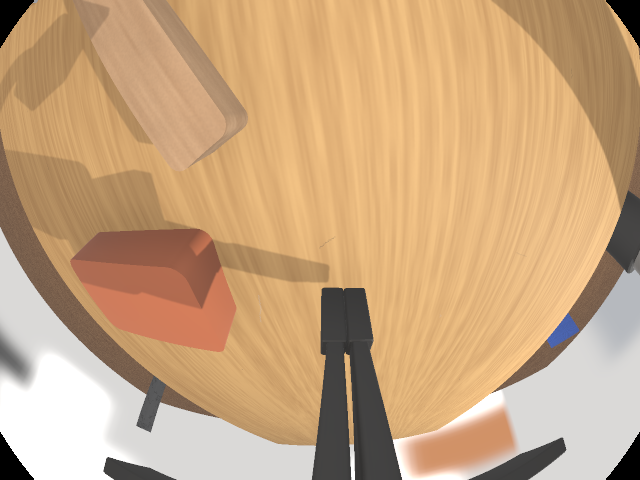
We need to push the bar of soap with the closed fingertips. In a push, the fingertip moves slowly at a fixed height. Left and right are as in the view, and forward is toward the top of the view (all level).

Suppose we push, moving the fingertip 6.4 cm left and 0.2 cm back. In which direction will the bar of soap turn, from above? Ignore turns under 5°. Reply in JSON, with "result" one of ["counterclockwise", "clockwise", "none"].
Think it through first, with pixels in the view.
The push goes from [342, 295] to [202, 292].
In the view, it goes mostly left.
The center of mass is at [147, 290]. Projected to the push's height, it's at [149, 286].
The push's line passes through the center of mass.
Pushing left, through the center of mass, slides it with almost no turn.
Answer: {"result": "none"}
